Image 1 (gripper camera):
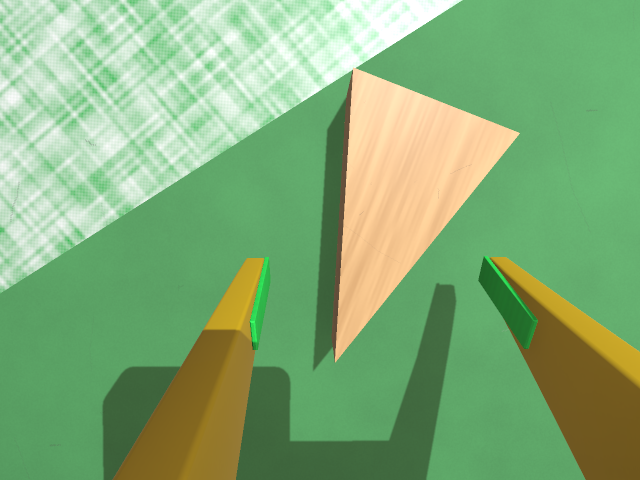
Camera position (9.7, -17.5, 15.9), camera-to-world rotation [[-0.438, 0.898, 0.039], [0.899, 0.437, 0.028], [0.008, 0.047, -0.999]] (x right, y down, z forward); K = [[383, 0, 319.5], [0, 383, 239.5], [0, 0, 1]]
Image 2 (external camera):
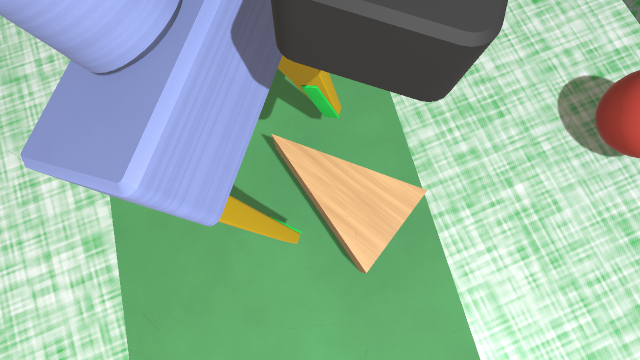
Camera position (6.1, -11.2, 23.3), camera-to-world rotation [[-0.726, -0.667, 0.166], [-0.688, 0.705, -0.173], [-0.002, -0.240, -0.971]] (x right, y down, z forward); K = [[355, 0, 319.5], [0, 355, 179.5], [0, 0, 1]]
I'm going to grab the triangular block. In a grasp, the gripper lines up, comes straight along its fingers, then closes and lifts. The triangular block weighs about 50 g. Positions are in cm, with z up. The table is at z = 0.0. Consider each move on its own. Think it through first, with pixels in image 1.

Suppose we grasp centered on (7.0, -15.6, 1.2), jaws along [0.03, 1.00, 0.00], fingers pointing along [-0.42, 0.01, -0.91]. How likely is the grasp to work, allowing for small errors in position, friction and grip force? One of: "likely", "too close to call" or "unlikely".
Open fingertips: (307, 134) and (476, 224)
Their height above the table: 1.2 cm
Way in: clear.
The fingers overlap it by 2.2 cm from their tips.
Width at the pads: 4.5 cm
Once gripped, the pads press on it about 20° from head-on.
Weight: about 50 g
Center of mass: (393, 193)
The pads can hold that.
Answer: likely

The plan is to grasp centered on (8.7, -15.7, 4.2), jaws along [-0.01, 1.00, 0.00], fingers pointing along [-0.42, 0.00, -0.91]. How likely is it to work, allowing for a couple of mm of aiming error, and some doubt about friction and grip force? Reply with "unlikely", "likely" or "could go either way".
Open fingertips: (277, 165) and (492, 268)
Their height above the table: 4.2 cm
Way in: clear.
Between the pads: nothing. They close 1.1 cm short of it.
Answer: unlikely
